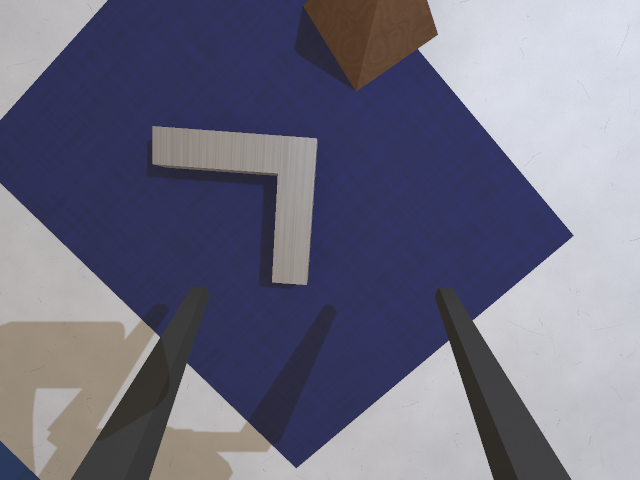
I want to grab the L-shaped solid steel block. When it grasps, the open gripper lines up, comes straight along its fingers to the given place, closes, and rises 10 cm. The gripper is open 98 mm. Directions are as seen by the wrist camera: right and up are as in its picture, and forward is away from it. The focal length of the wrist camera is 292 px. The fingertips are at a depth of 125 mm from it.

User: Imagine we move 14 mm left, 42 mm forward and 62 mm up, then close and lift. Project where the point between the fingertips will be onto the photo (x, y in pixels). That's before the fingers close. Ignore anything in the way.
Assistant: [296, 170]

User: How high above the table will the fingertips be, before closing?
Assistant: 17 mm

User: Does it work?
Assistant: No.

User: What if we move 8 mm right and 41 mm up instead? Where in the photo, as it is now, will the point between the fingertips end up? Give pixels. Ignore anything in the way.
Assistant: [340, 195]

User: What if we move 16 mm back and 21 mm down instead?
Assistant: [322, 354]

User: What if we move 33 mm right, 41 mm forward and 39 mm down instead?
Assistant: [379, 346]

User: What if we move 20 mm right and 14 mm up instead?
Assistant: [368, 257]
